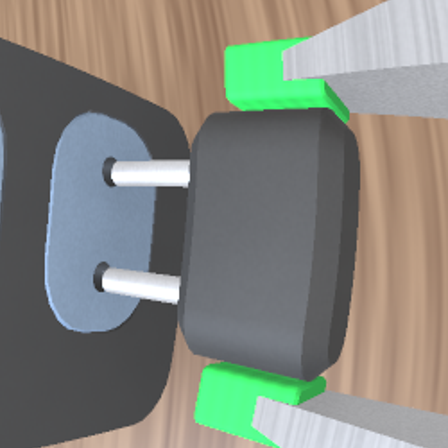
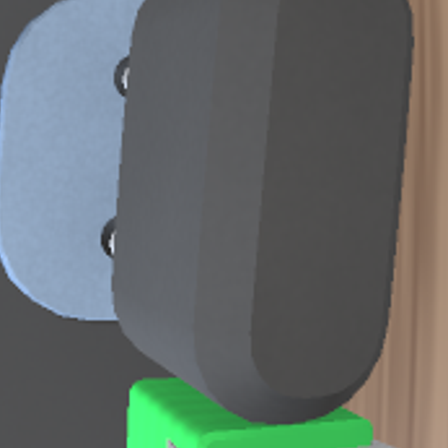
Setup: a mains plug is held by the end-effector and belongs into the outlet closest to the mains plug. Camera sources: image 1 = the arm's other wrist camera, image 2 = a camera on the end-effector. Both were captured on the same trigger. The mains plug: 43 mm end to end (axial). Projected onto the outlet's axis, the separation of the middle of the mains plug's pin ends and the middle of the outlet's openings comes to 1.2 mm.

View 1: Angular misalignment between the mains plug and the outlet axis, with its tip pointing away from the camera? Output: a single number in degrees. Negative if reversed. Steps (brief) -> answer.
If it were straight, the mains plug would be seen about 53° from end-on
It's seen about 53° from end-on
Its back end leans 53 - 53 = 0°
So: 0
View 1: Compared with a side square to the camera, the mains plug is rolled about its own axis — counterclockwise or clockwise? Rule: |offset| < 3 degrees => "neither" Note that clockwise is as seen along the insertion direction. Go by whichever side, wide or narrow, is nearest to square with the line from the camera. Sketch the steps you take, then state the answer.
Across its tip, its midline runs from (106, 291) to (117, 162)
Square to the camera, that would run from (108, 291) to (115, 161)
So it's rolled about 4° clockwise
So: Clockwise
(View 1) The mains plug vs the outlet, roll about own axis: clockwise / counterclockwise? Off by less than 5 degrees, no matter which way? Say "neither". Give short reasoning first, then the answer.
Across its tip, its midline runs from (106, 291) to (117, 162)
Matched to the outlet, that would run from (106, 291) to (117, 162)
So it's rolled about 0°
So: neither
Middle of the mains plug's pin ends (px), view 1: (112, 226)
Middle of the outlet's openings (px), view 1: (107, 224)
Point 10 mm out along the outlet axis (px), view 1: (153, 227)
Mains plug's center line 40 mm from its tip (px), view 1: (328, 245)
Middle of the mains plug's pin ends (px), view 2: (132, 160)
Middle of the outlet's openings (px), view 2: (128, 157)
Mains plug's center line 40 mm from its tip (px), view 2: (310, 175)
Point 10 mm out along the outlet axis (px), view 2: (158, 159)
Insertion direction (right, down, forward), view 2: [-0.49, -0.13, 0.86]
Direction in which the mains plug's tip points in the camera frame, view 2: [-0.49, -0.13, 0.86]
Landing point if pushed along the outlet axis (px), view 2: (129, 160)
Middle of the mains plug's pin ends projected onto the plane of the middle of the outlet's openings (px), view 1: (107, 226)
